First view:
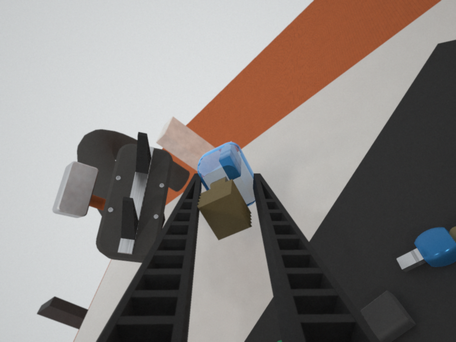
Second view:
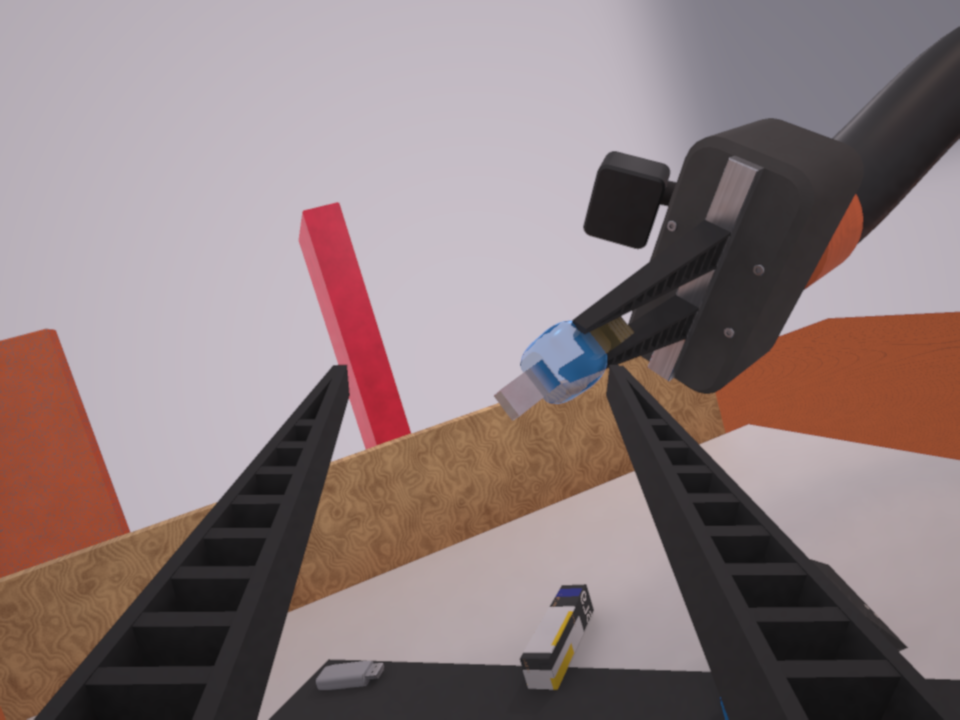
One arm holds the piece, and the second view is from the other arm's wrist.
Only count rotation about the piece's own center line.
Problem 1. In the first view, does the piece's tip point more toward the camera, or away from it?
Away

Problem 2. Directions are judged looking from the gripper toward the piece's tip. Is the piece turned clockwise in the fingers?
No

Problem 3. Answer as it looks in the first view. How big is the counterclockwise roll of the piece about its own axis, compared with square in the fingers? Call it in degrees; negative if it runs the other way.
29

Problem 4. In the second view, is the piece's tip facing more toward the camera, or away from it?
Toward
